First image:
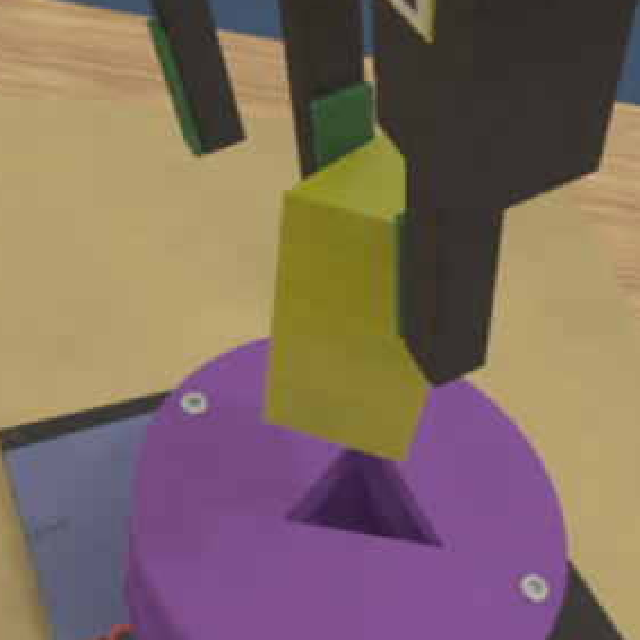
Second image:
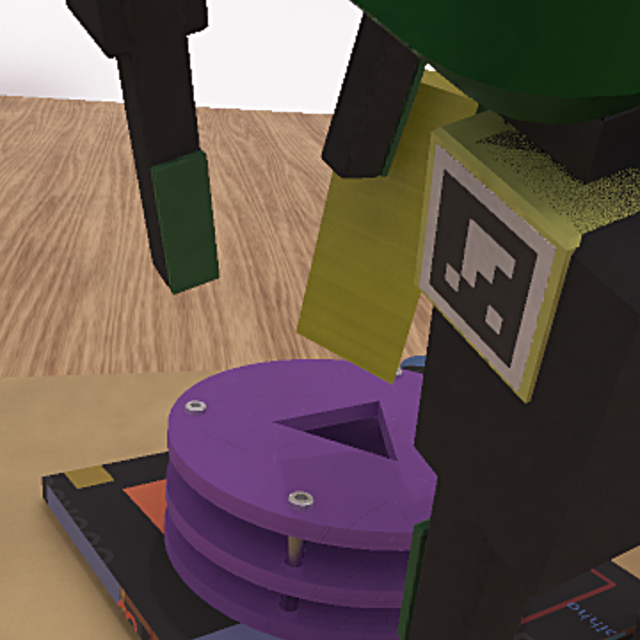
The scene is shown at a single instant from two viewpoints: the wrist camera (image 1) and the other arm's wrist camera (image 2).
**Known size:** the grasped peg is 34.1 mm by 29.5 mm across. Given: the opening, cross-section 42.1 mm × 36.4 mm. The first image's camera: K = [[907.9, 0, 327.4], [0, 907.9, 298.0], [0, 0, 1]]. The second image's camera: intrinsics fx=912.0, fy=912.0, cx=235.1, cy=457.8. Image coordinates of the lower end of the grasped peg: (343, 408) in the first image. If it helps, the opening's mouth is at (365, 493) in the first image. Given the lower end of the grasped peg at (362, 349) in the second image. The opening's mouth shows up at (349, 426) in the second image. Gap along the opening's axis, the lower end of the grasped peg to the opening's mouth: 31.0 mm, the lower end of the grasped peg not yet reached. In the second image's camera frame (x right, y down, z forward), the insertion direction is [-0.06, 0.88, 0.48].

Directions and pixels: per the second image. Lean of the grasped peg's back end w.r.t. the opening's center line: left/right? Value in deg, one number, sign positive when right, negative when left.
7
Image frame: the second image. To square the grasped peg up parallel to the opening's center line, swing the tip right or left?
Right
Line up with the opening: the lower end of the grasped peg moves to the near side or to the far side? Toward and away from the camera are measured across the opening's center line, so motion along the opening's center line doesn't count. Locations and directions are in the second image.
Far side
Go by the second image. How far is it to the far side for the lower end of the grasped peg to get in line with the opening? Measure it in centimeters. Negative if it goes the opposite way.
1.31
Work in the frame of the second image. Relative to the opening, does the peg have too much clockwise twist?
Yes.
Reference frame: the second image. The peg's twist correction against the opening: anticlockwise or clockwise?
The twist correction is anticlockwise.
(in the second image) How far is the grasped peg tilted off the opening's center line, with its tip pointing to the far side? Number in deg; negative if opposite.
4
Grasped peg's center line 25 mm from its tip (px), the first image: (357, 345)
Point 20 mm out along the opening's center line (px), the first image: (384, 448)
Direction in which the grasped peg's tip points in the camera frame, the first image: [-0.11, 0.64, 0.76]
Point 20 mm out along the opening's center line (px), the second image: (357, 367)
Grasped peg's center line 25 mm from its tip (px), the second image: (385, 267)
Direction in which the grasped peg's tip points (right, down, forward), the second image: [-0.17, 0.82, 0.55]
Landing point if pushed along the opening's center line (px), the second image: (349, 445)
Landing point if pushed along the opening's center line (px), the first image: (317, 480)
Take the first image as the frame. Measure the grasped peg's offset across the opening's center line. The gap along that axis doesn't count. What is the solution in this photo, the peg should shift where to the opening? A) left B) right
B
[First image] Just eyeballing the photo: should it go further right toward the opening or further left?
It should go further right.
